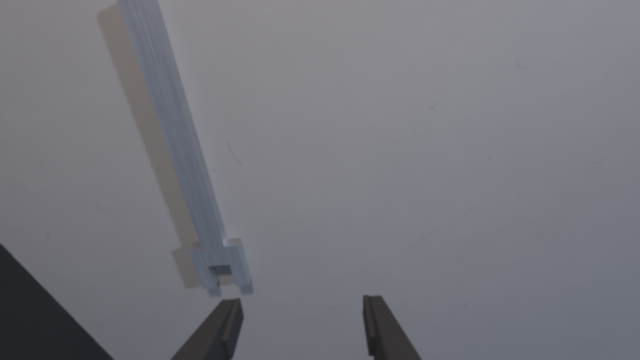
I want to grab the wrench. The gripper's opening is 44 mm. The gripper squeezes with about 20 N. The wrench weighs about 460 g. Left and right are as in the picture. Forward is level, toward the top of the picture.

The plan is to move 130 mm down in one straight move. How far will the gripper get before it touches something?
All the way
